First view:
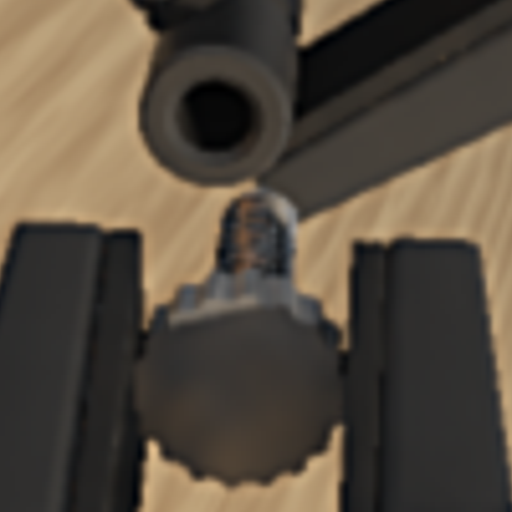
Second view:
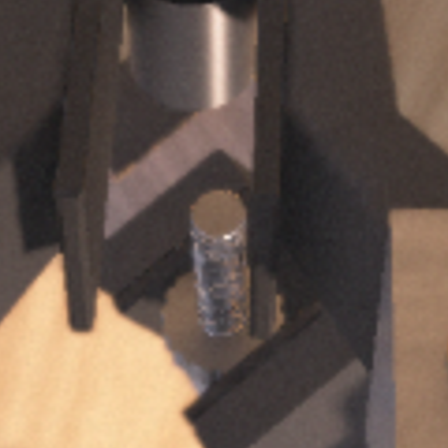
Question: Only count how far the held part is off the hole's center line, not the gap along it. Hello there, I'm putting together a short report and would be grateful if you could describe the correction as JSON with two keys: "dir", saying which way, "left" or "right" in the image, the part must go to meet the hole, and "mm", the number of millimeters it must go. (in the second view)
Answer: {"dir": "left", "mm": 2}
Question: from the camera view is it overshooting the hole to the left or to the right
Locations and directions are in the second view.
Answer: to the right
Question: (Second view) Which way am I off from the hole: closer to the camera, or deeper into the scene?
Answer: Closer to the camera.
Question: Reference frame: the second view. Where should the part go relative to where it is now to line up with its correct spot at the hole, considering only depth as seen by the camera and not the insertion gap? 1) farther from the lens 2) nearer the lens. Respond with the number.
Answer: 1
